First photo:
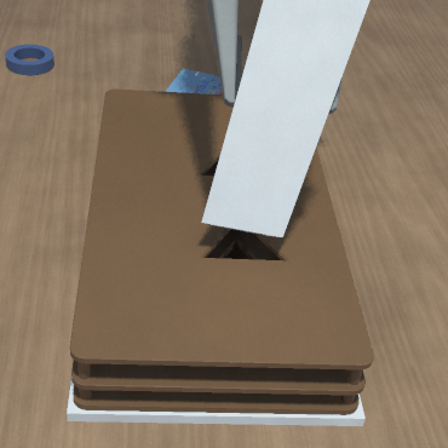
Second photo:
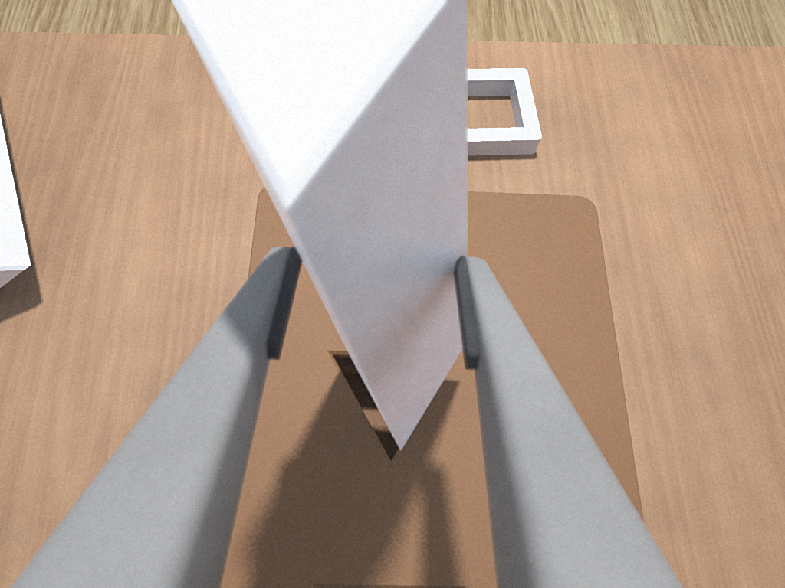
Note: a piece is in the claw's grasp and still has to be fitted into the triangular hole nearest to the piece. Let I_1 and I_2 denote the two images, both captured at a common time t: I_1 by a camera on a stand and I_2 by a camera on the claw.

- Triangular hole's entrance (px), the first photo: (243, 242)
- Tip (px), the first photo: (240, 218)
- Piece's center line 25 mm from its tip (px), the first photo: (255, 172)
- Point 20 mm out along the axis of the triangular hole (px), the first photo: (247, 208)
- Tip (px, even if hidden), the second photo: (403, 376)
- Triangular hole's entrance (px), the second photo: (392, 388)
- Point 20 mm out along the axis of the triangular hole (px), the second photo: (395, 366)
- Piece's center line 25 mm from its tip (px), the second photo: (394, 348)
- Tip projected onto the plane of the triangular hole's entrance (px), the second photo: (400, 390)
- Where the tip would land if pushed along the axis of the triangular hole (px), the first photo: (237, 241)

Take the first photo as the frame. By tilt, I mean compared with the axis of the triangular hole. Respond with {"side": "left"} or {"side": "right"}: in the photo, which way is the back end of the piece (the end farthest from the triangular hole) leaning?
{"side": "right"}

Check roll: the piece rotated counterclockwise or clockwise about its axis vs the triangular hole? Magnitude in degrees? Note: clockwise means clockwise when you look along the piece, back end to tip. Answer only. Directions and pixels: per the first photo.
2 deg clockwise

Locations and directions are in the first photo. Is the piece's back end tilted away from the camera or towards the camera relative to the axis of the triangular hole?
Away

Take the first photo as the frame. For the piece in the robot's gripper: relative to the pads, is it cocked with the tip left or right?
Left
